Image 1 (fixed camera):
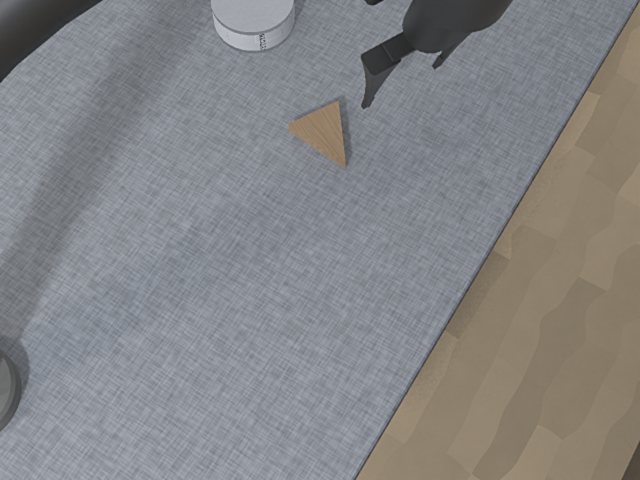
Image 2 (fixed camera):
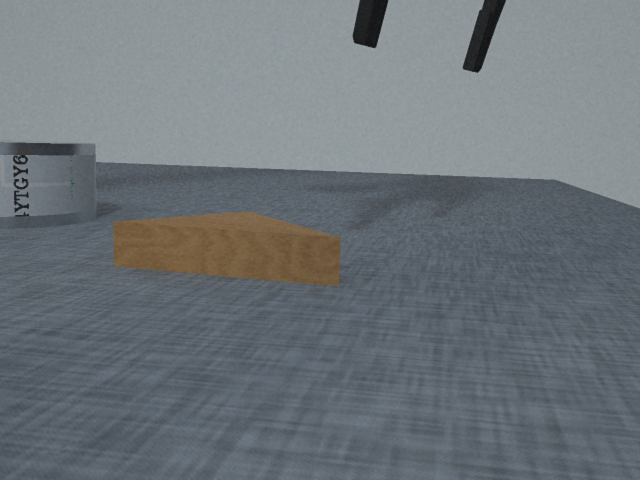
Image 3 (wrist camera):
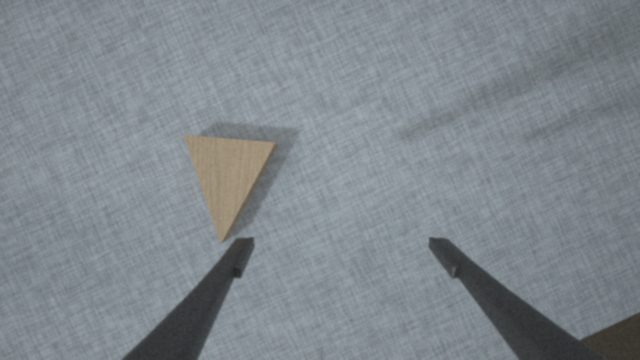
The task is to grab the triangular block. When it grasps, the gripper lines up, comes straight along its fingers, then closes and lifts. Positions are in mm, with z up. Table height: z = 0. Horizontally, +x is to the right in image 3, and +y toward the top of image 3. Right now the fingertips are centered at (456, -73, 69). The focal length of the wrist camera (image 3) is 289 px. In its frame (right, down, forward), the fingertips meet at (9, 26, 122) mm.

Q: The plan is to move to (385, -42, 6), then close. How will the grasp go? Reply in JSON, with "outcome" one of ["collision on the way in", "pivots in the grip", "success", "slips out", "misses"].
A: {"outcome": "success"}

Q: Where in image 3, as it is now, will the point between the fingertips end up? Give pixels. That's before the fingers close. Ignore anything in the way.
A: (221, 173)

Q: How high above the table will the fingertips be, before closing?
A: 6 mm

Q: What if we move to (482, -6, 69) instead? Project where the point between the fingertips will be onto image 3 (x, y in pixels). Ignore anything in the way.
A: (401, 83)

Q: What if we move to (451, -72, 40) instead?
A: (327, 228)

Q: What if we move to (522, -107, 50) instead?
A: (473, 303)

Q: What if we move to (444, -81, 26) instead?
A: (314, 239)

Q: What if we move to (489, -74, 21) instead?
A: (391, 226)

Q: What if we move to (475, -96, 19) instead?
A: (366, 263)
